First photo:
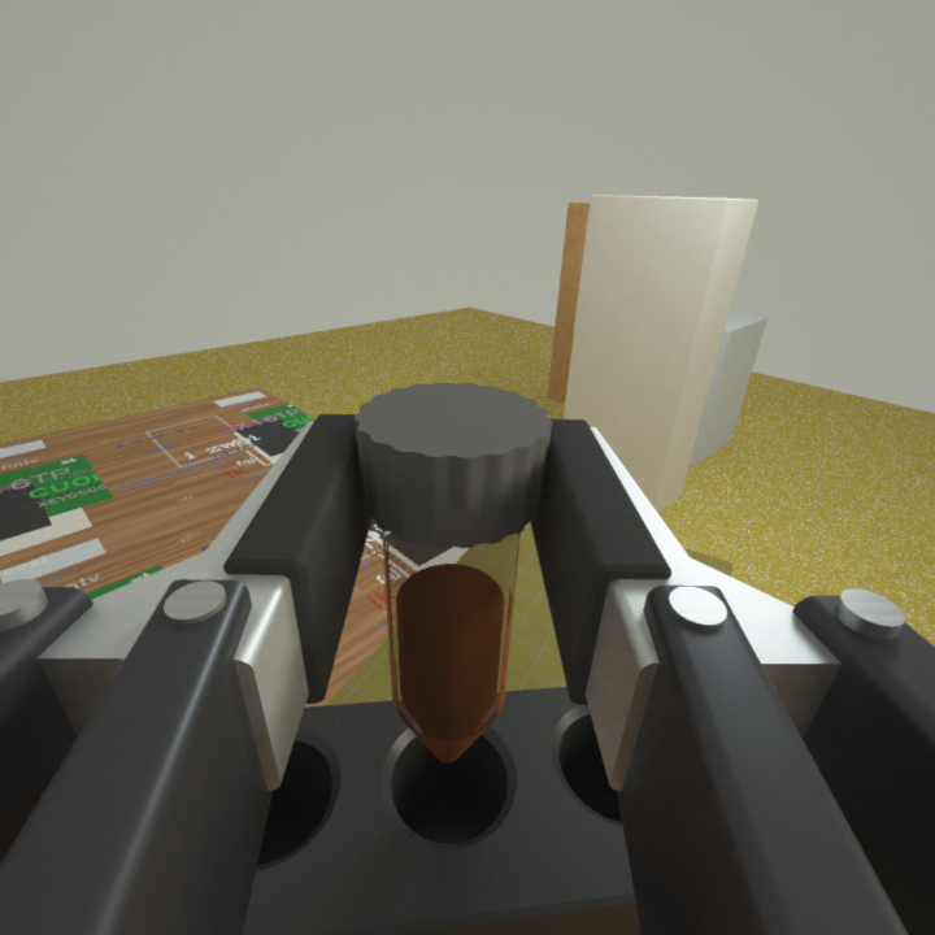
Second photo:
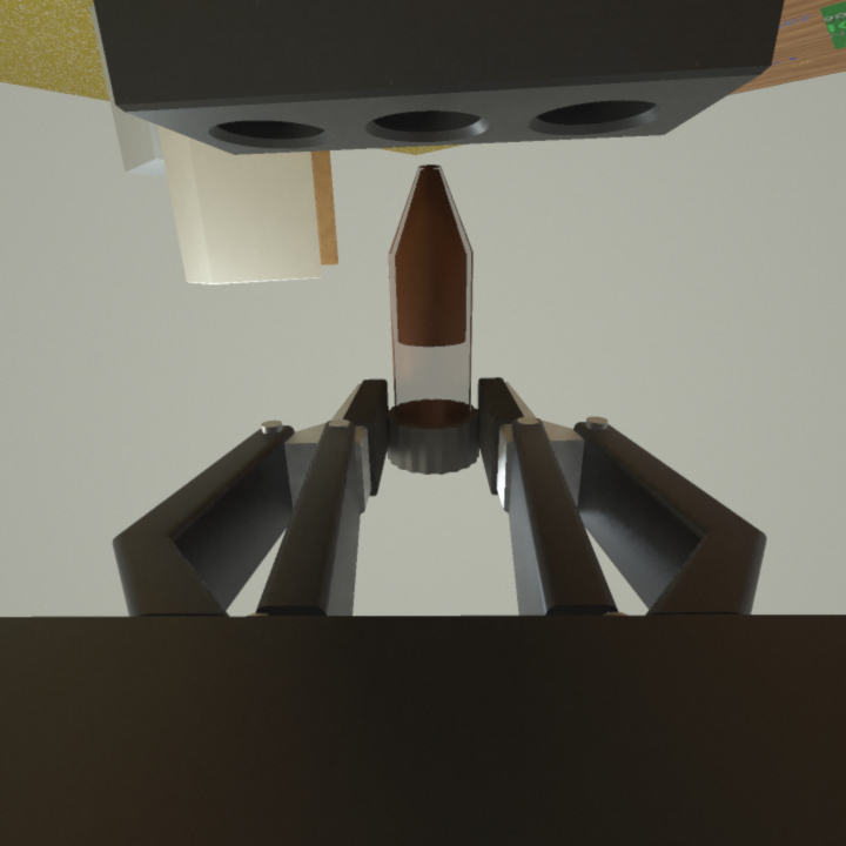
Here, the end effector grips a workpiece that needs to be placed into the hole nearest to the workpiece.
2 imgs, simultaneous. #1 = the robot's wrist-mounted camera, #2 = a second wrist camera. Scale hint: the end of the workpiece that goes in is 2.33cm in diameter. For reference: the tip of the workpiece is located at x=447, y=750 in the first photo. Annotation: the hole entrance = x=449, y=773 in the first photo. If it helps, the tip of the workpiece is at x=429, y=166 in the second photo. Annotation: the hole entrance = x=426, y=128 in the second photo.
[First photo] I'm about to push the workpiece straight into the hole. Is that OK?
Yes. It's lined up and straight, so guide it straight in.
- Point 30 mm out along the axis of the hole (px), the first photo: x=451, y=685
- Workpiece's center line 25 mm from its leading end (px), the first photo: x=449, y=673
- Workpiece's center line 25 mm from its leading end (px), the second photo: x=431, y=268
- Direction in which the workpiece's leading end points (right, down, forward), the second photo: [-0.02, -0.94, -0.35]
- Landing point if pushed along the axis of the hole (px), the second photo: x=429, y=128
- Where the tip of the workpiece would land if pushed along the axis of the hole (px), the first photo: x=447, y=773
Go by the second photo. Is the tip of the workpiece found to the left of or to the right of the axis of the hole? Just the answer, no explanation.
Right
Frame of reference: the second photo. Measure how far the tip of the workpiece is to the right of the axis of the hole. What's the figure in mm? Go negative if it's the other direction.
1
